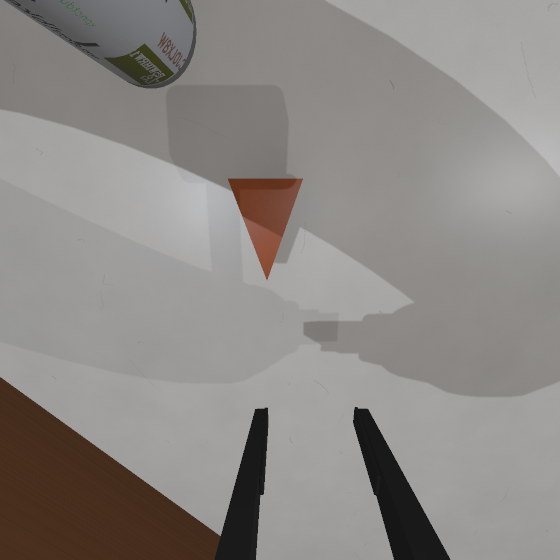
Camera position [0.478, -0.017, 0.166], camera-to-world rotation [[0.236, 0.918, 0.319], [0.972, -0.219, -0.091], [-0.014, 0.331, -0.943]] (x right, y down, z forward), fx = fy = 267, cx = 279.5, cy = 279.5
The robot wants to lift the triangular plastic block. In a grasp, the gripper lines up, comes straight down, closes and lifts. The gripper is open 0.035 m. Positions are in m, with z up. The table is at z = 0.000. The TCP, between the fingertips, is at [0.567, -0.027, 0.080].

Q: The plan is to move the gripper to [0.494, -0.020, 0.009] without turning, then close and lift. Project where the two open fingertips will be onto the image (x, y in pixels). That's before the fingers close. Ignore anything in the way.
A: [254, 215] and [315, 214]

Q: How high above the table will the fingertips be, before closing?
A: 0.009 m

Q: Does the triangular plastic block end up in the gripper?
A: No

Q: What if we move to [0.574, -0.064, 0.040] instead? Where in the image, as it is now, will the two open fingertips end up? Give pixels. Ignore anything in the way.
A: [212, 378] and [273, 378]

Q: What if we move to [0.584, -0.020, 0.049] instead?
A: [290, 388] and [355, 388]
